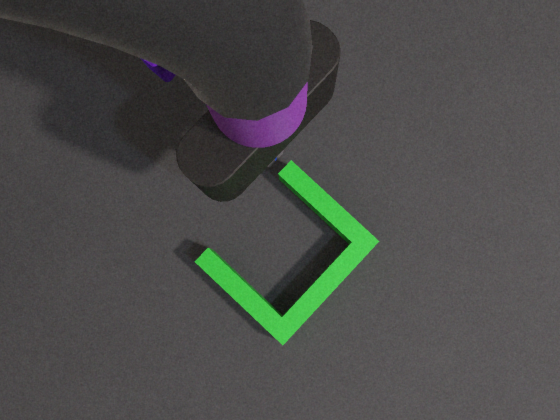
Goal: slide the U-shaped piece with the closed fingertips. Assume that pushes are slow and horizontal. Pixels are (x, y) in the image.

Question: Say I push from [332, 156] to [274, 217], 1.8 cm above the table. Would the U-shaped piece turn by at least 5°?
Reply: Yes
